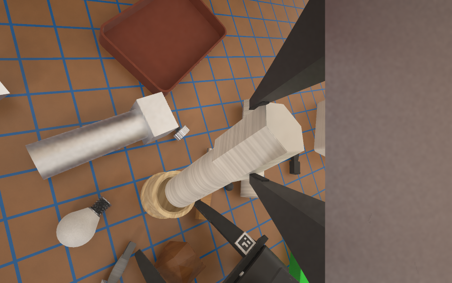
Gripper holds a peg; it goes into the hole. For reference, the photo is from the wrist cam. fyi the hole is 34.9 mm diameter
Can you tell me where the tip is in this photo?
(179, 191)

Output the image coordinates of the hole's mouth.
(175, 193)

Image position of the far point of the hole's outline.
(191, 192)

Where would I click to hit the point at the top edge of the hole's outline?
(174, 176)

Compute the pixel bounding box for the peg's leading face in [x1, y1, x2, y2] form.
[165, 177, 192, 207]

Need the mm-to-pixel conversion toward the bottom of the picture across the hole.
1.0

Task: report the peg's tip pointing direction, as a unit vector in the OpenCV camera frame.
[-0.61, 0.44, 0.66]

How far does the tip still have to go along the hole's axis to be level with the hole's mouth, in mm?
Unclear at this size: about 5 to 32 mm. A closer look would help.

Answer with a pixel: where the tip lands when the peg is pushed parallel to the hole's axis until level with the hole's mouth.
(175, 192)

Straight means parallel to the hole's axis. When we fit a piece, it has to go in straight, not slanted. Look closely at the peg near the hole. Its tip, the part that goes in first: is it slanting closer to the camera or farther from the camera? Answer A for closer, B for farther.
A

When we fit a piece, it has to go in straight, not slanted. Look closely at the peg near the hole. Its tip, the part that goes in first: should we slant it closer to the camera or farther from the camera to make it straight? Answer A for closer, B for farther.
B
